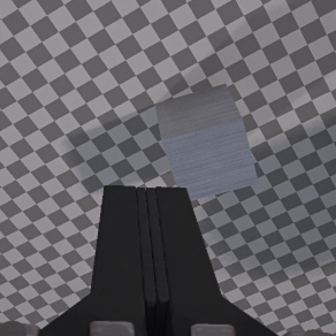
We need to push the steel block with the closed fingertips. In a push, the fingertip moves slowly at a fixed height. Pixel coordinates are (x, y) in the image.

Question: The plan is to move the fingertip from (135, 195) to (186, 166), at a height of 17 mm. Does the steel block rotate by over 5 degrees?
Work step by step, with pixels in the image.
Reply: In the image, it goes mostly right.
The center of mass is at (204, 141).
The push's line passes below the center of mass.
Pushing right, below the center of mass, turns it counterclockwise.
Answer: Yes.
